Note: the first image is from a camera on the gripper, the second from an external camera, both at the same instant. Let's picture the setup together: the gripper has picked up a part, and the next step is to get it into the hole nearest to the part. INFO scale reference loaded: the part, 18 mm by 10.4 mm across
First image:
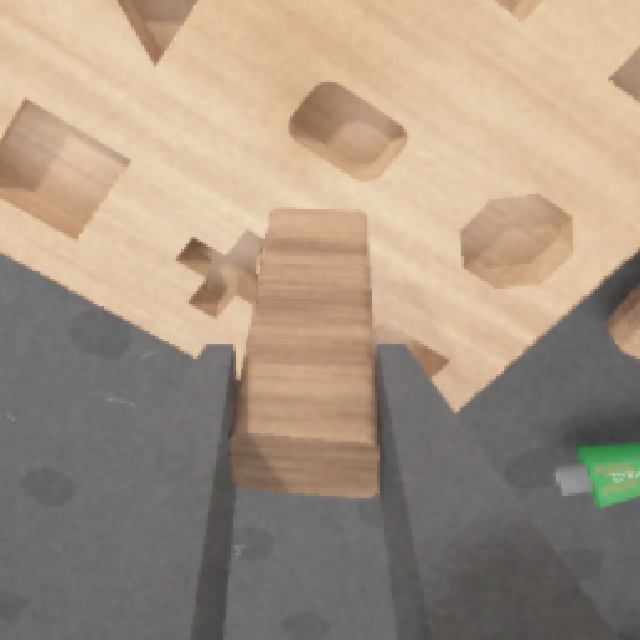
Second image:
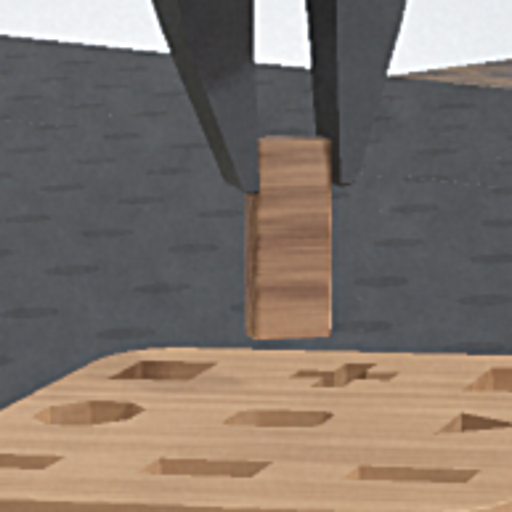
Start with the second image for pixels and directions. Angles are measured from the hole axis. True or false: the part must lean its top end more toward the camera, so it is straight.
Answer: True
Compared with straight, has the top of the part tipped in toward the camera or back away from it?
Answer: It has tipped 2.8 degrees back away from the camera.
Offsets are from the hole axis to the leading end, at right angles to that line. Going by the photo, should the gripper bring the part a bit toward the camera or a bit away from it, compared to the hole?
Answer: A bit toward the camera, 14 mm.
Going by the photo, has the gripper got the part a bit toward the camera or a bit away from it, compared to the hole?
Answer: A bit away from the camera, 14 mm.
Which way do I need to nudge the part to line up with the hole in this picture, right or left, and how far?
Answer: Left, 3 mm
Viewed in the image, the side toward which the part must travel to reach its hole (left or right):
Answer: Left
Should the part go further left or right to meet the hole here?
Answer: left
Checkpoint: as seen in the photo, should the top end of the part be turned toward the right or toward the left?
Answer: left
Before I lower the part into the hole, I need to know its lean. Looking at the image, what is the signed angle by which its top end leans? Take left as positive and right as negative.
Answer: -3.2°
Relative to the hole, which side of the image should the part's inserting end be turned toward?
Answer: Right
